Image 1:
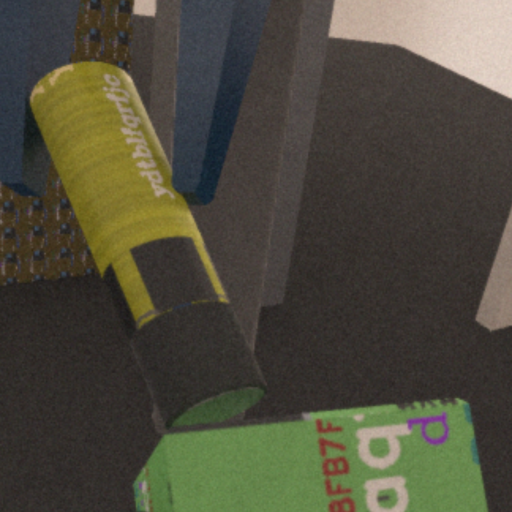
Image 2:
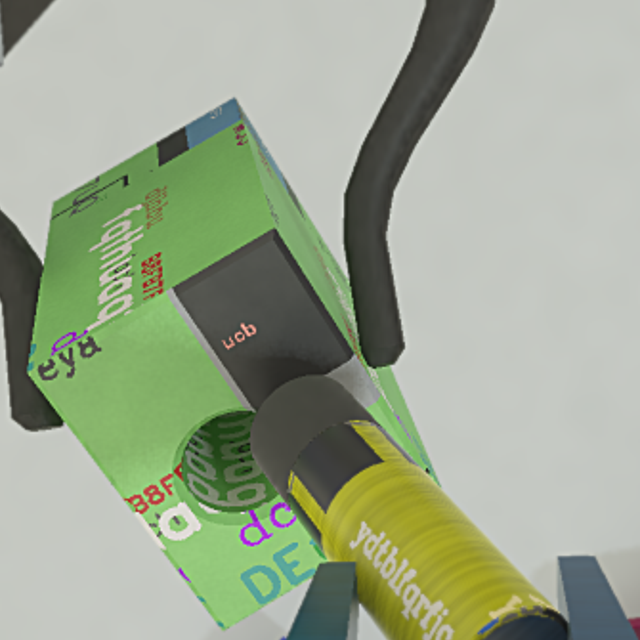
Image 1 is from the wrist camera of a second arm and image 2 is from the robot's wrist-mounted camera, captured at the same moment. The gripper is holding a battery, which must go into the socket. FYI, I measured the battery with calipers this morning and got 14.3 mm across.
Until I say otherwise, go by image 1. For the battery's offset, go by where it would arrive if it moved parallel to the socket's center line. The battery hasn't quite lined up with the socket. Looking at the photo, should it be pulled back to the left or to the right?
It should be pulled back to the right.

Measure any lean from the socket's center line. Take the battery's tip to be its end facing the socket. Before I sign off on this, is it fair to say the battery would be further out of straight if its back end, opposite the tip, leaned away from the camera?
Yes

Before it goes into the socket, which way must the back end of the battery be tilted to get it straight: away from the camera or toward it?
The back end must be tilted 4° toward the camera.

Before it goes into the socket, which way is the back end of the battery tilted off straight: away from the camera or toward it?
The back end is tilted 4° away from the camera.

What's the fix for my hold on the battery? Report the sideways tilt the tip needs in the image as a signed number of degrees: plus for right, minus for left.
-15°

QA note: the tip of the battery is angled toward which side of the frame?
Right

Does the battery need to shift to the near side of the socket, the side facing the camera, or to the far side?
far

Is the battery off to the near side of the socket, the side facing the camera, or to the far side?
near

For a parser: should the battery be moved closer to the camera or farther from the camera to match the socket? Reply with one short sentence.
It should be moved farther from the camera.
